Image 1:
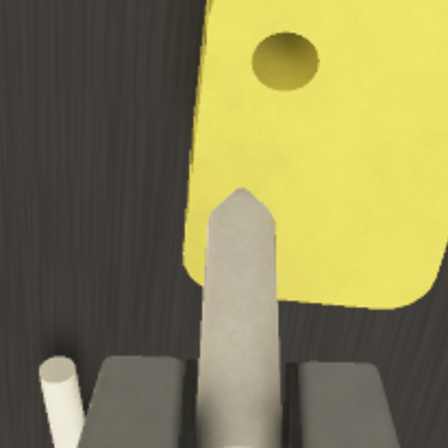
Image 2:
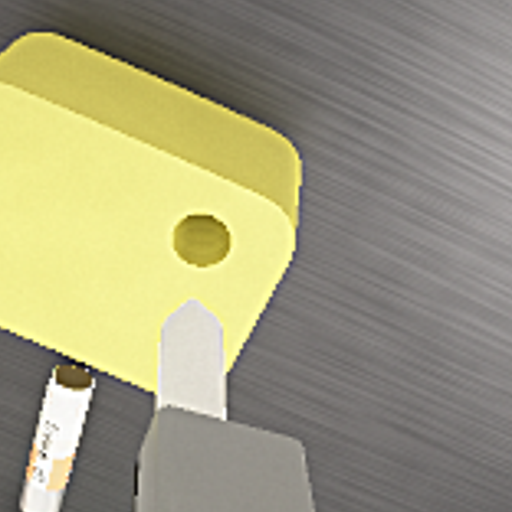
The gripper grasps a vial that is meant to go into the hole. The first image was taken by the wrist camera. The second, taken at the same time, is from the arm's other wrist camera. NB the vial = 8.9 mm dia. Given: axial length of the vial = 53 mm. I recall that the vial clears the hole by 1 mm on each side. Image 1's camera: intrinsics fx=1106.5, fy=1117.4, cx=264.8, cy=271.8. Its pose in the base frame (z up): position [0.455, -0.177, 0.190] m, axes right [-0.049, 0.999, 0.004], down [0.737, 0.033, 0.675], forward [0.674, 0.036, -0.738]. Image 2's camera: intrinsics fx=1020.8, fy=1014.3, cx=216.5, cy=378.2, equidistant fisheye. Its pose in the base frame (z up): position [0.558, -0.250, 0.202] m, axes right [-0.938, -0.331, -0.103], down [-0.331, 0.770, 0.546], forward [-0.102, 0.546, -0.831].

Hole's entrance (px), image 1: (285, 62)
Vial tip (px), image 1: (241, 194)
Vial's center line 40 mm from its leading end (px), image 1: (239, 391)
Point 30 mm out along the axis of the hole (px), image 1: (289, 177)
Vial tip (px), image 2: (192, 304)
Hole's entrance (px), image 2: (201, 240)
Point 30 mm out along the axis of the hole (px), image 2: (179, 322)
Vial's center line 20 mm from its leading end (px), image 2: (191, 383)
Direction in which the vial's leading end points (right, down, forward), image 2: [-0.01, -0.58, 0.81]
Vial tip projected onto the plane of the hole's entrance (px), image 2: (216, 210)
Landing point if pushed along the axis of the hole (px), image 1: (244, 57)
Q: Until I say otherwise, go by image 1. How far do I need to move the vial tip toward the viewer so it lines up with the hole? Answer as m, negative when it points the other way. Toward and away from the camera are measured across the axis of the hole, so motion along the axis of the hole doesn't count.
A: -0.0010
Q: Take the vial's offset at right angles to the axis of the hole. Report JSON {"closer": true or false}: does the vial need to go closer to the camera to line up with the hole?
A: {"closer": false}
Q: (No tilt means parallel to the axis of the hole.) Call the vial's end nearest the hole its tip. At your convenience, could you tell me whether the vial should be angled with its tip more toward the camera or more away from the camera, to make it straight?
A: Toward
